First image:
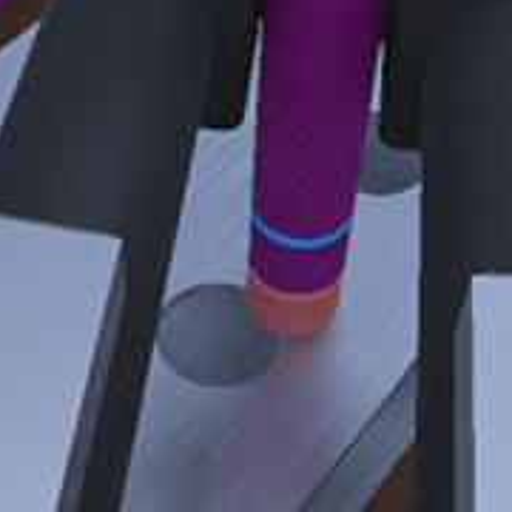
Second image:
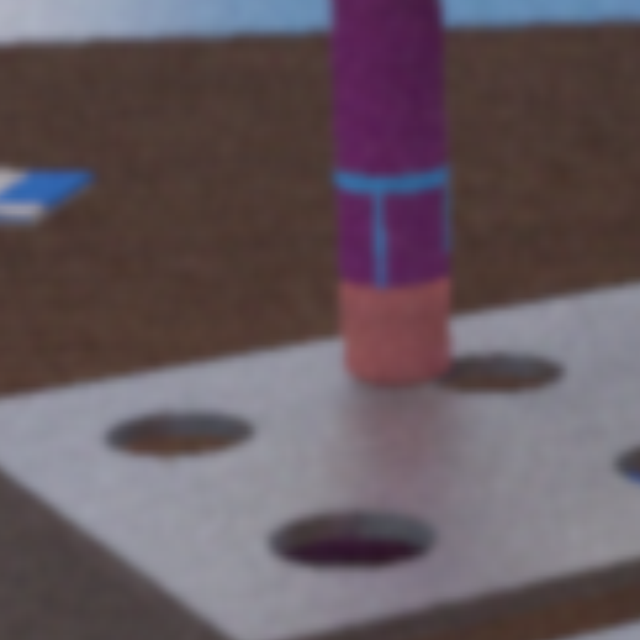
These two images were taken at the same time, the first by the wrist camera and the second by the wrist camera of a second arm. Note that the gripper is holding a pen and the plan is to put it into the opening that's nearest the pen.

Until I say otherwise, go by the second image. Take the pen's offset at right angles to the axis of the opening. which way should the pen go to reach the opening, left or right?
right
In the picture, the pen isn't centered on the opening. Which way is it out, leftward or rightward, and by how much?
Leftward, 8.4 mm
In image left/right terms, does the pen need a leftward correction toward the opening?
No
